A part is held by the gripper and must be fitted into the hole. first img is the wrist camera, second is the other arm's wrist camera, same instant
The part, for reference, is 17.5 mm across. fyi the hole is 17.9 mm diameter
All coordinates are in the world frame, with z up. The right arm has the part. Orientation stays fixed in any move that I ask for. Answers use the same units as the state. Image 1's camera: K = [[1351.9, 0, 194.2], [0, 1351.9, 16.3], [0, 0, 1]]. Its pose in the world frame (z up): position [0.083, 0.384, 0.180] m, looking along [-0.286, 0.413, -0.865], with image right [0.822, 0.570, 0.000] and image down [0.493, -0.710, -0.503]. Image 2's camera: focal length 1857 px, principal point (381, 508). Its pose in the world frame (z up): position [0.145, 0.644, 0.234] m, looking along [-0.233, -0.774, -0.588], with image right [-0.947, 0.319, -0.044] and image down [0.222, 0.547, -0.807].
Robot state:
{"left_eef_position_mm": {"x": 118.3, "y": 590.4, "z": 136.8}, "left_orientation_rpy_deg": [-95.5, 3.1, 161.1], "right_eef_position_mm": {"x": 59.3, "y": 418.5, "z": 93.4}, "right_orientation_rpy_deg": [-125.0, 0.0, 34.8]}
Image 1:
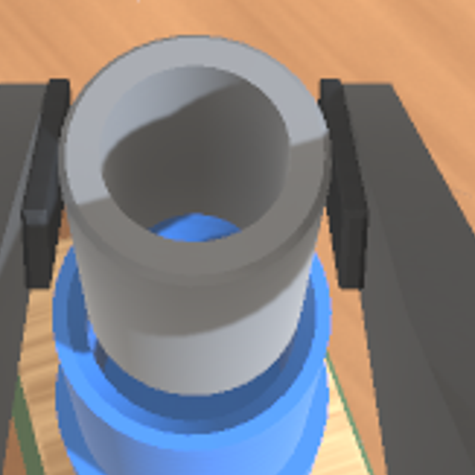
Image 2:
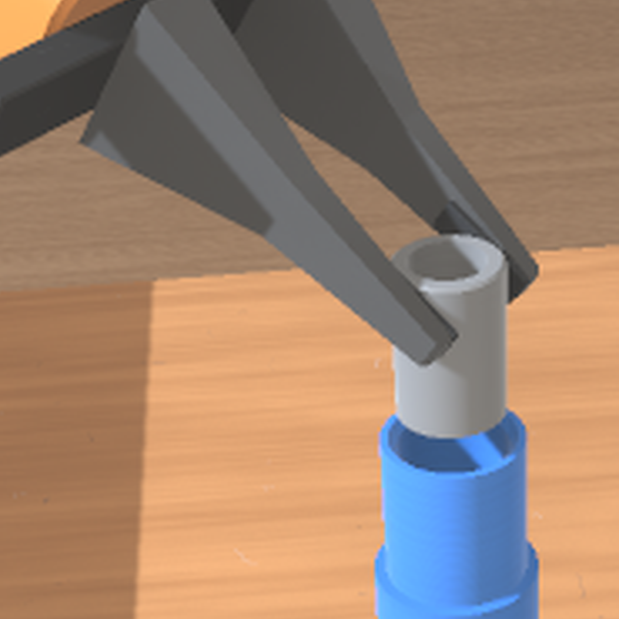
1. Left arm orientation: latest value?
[-95.5, 3.1, 161.1]

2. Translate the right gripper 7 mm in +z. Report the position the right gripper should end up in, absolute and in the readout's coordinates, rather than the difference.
{"x": 59.3, "y": 418.5, "z": 100.4}

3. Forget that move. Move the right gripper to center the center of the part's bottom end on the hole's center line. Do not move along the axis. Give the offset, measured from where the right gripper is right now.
{"x": -0.2, "y": -0.1, "z": 0.0}
